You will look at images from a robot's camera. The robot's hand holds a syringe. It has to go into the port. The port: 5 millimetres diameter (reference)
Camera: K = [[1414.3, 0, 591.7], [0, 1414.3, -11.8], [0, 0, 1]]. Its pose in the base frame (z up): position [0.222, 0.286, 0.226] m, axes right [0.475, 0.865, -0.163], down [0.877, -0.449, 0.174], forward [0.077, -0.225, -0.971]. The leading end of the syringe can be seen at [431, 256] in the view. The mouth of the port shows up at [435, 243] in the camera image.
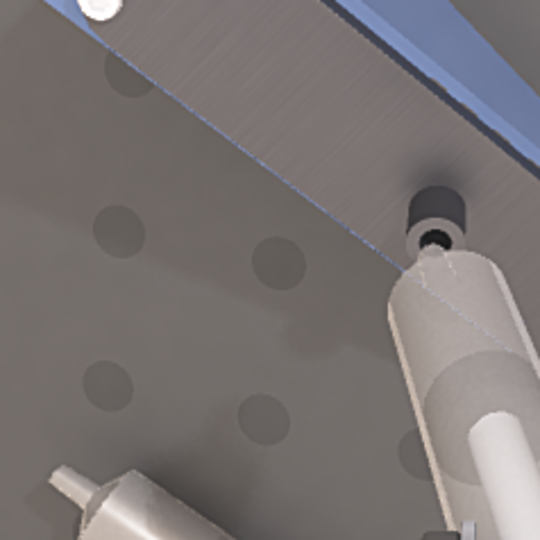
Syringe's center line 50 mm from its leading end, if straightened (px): [415, 537]
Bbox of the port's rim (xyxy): [418, 229, 452, 257]
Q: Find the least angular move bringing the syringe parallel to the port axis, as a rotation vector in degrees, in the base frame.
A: [11, -6, -3]
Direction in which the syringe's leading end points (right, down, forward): [-0.29, -0.37, 0.88]
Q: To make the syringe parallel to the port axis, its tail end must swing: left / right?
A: Left
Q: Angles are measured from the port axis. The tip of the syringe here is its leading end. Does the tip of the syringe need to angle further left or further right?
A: Further right
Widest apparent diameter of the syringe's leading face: 28 px
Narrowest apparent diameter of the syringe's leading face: 23 px
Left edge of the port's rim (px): [418, 242]
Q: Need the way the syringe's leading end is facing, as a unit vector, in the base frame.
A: [-0.39, -0.28, -0.87]
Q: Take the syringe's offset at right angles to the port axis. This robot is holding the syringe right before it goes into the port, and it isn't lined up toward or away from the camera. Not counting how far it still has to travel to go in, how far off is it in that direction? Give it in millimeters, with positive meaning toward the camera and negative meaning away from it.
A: +10 mm
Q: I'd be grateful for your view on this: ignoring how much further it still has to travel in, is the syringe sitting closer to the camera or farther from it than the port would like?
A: closer
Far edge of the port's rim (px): [434, 257]
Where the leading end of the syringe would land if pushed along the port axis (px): [435, 185]
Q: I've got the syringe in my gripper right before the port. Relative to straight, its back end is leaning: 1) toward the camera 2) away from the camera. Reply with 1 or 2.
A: 1
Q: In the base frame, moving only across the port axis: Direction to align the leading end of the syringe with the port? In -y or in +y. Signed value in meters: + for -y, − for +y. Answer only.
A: 0.005
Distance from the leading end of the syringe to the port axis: 0.010 m
